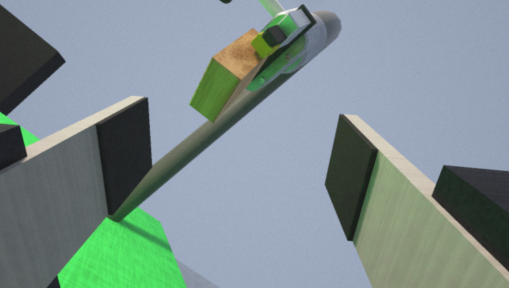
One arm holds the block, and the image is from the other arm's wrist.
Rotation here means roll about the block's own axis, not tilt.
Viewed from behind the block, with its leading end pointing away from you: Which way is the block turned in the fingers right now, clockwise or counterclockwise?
Clockwise
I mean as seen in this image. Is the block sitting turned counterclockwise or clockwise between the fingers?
Counterclockwise
